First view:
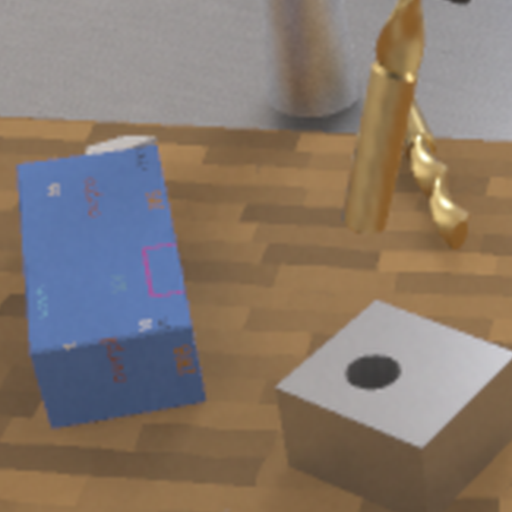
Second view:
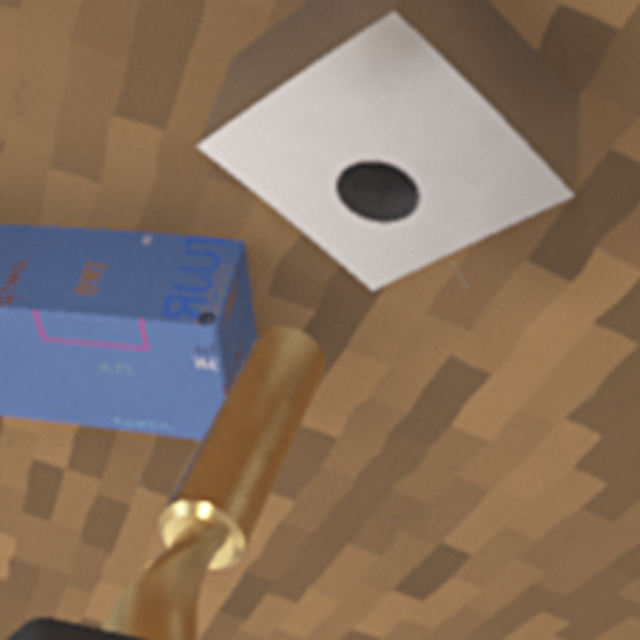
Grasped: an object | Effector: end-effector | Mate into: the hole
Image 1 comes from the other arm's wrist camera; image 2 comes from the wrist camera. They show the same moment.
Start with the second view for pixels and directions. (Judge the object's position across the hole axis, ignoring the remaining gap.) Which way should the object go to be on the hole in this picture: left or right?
right
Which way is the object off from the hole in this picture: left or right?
left
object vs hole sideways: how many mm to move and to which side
5.4 mm, right
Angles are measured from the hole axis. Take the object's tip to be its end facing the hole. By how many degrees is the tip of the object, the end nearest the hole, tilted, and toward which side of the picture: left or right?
6.2° to the right
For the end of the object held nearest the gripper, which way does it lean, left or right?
left
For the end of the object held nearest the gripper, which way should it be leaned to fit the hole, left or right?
right
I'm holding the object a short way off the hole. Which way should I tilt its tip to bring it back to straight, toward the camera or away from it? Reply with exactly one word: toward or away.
toward
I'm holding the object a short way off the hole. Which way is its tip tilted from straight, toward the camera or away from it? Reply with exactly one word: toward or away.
away
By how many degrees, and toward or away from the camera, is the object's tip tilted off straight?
15.4 degrees, away from the camera.
